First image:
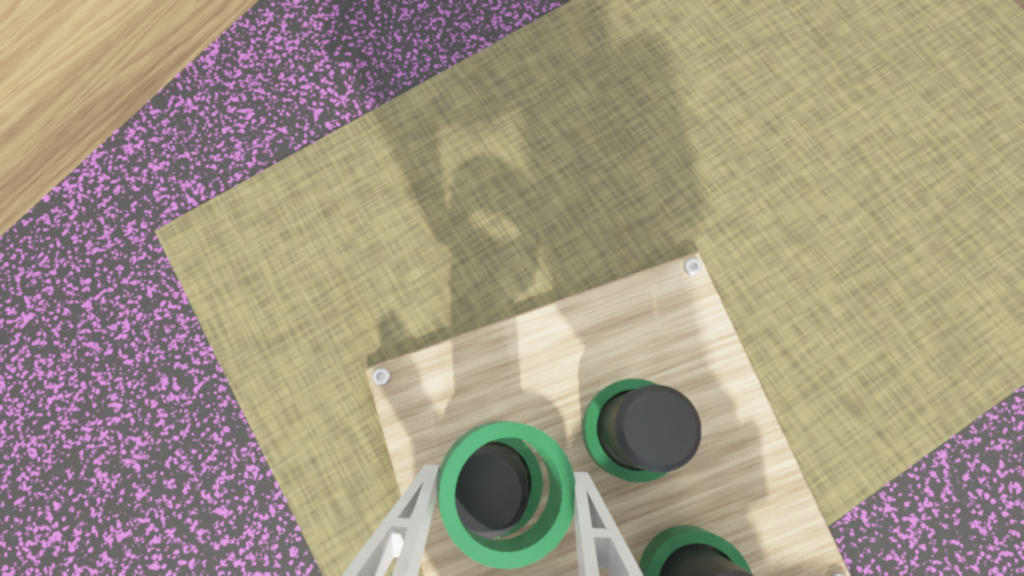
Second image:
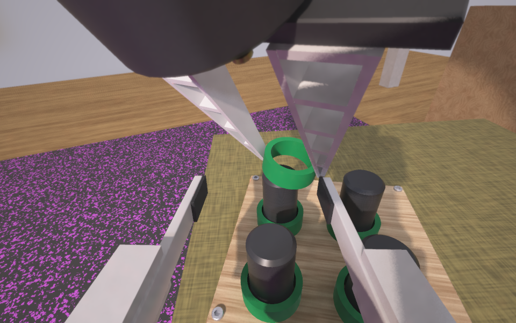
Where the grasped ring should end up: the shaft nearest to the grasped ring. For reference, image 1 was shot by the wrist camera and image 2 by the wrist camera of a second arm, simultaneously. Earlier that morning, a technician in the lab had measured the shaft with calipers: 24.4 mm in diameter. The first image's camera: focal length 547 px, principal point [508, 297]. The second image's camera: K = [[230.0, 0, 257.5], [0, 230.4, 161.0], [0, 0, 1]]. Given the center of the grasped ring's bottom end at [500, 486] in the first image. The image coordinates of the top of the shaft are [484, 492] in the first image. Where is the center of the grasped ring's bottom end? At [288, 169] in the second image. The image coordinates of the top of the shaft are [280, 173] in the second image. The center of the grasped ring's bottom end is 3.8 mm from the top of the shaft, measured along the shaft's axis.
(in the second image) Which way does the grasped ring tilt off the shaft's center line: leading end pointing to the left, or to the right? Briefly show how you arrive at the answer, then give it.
Leading end at [288, 169]
10 mm back along its center line: [291, 157]
If it were straight, that would be at [289, 156]
The difference has a component of 2.8 px to the right
At about 1.63 px/mm, that's 2.8 / 1.63 = 1.7 mm
Its back end leans asin(1.7 / 10) = 10° that way, so its leading end points to the left
Final answer: Left

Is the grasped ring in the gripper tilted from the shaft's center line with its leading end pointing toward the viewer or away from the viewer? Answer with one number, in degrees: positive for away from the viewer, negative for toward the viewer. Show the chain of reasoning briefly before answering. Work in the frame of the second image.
Leading end at [288, 169]
10 mm back along its center line: [291, 157]
If it were straight, that would be at [289, 156]
The difference has a component of 1.2 px toward the viewer
At about 0.89 px/mm, that's 1.2 / 0.89 = 1.3 mm
Its back end leans asin(1.3 / 10) = 7° that way, so its leading end points away from the viewer
Final answer: 7
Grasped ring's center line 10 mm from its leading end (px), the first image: [507, 491]
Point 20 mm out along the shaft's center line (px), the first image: [478, 500]
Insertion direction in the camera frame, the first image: [0.03, 0.25, 0.97]
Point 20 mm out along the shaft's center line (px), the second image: [281, 147]
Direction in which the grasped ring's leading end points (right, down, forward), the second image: [-0.11, 0.72, 0.68]
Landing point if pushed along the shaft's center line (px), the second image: [288, 173]
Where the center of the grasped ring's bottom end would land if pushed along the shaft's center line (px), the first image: [501, 485]

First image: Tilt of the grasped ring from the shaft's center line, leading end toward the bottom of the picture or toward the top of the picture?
Up

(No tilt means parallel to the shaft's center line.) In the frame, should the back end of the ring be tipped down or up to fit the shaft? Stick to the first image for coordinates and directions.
up
